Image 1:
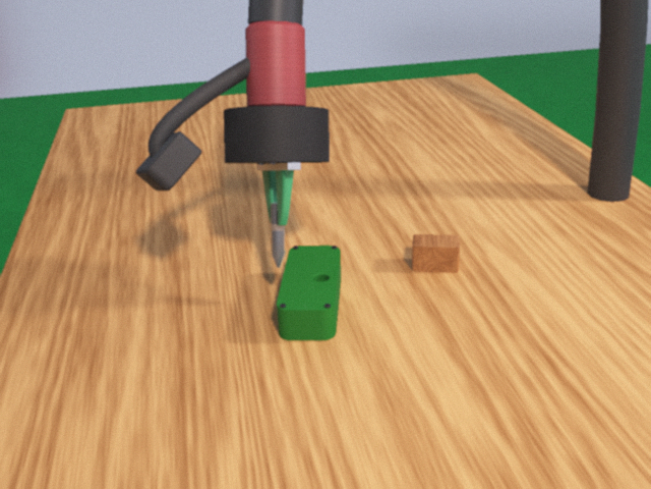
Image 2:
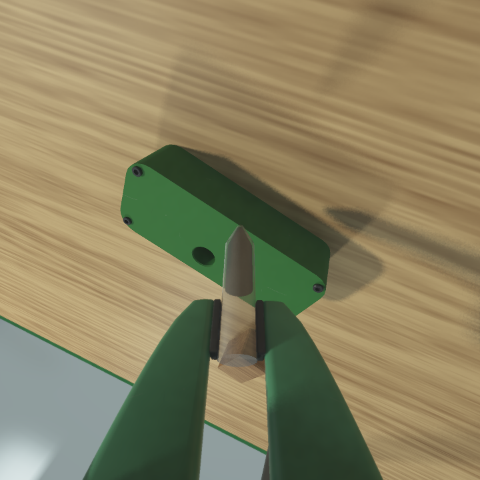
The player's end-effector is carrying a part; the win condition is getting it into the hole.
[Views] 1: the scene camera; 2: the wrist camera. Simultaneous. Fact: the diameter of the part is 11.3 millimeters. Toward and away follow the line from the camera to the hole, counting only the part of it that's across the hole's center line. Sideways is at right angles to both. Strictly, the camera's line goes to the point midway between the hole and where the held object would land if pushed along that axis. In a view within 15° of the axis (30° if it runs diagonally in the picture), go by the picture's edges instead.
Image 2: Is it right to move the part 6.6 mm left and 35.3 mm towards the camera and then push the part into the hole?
No. That move goes the wrong way. Tilt the part's tail end 21° left, pivoting on its tip. Shift the part 6.6 mm left and 35.3 mm away from the camera. Then push it straight in.
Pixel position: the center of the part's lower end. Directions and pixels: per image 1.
(278, 267)
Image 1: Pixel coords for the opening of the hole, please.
(321, 277)
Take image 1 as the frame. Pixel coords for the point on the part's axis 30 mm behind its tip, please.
(277, 230)
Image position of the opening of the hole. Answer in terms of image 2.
(203, 257)
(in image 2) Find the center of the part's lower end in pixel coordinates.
(240, 227)
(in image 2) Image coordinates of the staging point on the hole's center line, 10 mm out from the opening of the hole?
(194, 269)
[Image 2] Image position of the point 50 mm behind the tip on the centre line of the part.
(237, 350)
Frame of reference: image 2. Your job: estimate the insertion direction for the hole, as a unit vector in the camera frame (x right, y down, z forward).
[0.34, -0.58, 0.74]
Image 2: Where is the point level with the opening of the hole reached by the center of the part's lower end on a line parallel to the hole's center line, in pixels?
(244, 220)
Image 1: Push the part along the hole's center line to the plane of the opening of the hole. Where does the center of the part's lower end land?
(278, 273)
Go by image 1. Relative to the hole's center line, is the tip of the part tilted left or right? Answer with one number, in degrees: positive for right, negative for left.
-3
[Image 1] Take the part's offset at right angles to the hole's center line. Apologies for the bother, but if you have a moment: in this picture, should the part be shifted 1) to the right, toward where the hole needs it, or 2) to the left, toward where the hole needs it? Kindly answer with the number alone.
1
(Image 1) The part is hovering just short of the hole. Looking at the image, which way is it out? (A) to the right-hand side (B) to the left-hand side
B
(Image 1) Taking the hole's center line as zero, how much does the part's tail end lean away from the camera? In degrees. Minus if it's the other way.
21
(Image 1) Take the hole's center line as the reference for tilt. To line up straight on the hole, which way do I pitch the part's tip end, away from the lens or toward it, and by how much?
Away from the lens, 21°
